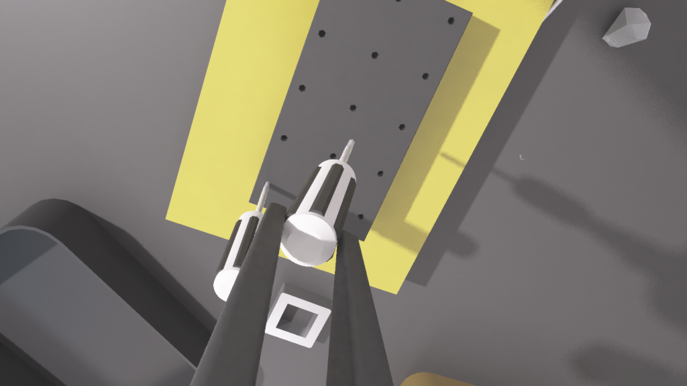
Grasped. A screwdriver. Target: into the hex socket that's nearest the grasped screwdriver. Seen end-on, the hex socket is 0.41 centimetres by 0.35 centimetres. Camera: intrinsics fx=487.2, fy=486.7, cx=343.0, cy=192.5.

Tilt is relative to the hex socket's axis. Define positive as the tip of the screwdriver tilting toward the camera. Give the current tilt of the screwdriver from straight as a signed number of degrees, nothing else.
-4

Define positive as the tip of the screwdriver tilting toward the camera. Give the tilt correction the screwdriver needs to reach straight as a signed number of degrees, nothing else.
4

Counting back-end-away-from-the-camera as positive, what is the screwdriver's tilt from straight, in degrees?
-4 degrees

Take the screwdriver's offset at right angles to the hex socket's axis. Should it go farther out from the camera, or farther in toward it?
Farther in toward the camera, 5.7 mm.

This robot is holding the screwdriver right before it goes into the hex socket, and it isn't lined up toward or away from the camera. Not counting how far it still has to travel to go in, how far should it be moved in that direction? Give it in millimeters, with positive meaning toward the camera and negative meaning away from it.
+5.7 mm

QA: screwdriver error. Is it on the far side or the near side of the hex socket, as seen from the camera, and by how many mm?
Far side, 5.7 mm

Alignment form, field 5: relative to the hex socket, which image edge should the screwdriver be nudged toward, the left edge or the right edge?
Right edge

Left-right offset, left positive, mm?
2.7 mm

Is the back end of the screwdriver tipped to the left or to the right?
left
